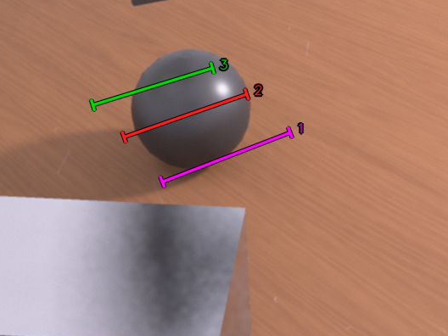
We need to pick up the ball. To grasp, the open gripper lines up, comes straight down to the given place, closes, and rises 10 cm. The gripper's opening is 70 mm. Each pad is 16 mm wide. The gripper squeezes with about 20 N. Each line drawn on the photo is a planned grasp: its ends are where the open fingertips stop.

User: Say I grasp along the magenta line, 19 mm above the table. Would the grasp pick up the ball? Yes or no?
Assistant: No
